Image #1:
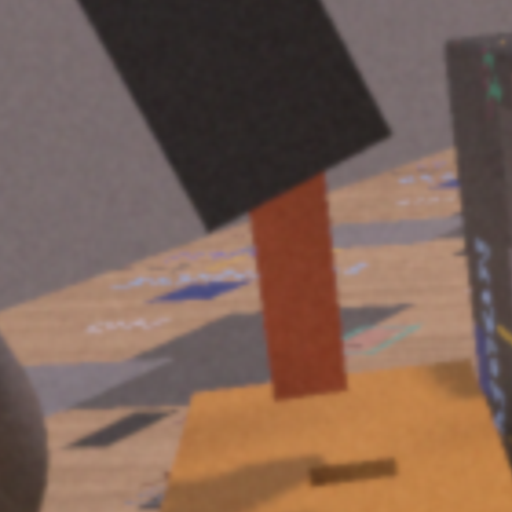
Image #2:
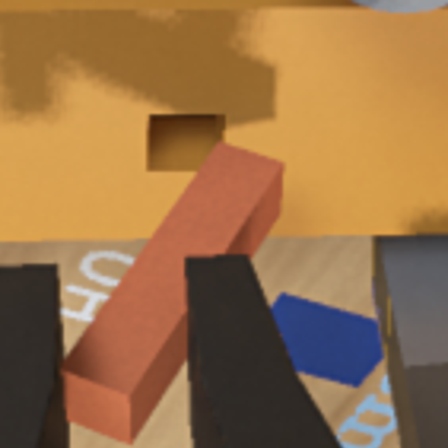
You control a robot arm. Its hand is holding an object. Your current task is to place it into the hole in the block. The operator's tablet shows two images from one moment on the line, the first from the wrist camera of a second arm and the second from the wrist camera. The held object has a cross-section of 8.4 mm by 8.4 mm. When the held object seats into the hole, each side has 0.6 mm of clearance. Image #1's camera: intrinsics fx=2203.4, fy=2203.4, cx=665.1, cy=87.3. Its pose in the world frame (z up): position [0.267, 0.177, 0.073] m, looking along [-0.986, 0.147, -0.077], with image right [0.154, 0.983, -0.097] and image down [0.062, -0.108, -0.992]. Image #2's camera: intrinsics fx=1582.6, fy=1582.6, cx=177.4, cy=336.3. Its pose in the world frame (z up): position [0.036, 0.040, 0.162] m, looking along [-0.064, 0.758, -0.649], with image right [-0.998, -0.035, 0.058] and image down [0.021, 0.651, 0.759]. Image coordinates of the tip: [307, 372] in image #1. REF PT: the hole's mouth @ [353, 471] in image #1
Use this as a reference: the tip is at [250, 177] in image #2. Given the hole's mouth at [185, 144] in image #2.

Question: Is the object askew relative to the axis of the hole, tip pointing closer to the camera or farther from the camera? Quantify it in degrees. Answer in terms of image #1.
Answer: Farther, 30°

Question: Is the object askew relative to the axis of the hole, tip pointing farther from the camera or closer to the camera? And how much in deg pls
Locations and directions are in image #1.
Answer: Farther, 30°

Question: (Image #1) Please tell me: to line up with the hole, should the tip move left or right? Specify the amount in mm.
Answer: Right, 4 mm

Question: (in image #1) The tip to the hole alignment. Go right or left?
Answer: Right

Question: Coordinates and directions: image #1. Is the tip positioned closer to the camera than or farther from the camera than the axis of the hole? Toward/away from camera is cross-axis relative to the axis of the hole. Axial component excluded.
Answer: Farther
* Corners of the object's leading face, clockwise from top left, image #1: [268, 354], [340, 344], [348, 390], [273, 402]
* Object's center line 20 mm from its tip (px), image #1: [291, 233]
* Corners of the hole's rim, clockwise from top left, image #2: [148, 115], [226, 114], [221, 171], [147, 172]
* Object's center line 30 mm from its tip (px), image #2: [135, 348]
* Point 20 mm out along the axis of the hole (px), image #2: [196, 260]
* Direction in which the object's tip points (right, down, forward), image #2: [0.44, -0.67, 0.59]
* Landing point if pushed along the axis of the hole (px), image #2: [243, 119]
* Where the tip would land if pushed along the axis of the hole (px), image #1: [317, 461]
